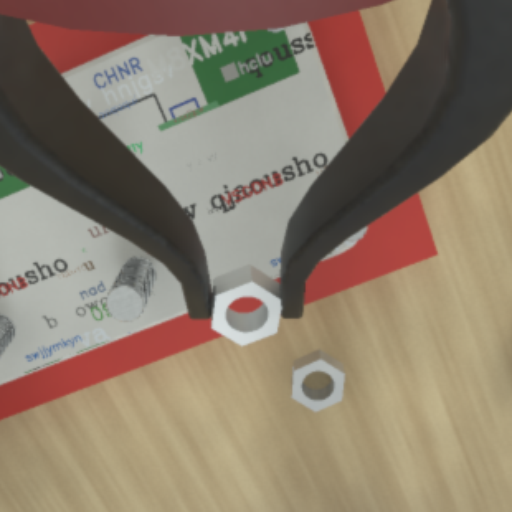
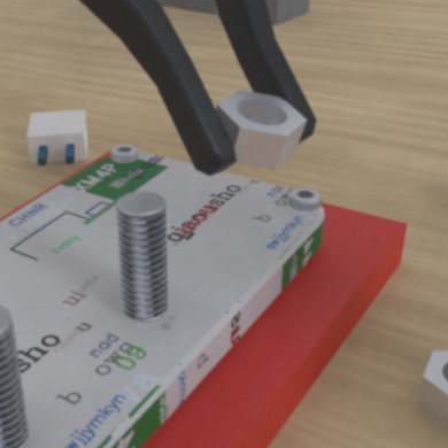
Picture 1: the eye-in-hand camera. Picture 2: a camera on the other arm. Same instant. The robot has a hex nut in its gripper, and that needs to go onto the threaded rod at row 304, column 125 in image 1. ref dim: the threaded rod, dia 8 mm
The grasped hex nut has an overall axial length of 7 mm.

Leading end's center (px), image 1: [244, 295]
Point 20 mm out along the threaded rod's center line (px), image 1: [107, 342]
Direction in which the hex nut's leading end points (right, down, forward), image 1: [-0.10, -0.63, 0.77]
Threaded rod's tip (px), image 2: [141, 202]
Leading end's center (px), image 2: [250, 146]
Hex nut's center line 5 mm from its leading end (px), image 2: [258, 121]
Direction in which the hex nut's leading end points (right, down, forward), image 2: [-0.11, 0.78, 0.62]
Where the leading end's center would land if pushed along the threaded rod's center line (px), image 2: [250, 155]
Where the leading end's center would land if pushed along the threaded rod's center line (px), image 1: [244, 292]
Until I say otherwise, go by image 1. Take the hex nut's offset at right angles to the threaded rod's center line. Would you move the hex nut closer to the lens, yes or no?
No
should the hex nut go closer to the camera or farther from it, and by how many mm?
farther from the camera, 9.3 mm
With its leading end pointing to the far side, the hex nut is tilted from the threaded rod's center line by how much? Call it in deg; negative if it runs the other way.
-11
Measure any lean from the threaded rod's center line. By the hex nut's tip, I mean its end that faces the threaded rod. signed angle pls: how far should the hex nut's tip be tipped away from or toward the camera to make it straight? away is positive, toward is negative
+11°
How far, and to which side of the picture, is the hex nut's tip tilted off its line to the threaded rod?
9° to the left
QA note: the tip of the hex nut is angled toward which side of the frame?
Left
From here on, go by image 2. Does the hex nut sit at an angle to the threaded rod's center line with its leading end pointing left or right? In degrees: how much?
12° left
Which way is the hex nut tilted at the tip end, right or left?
Left
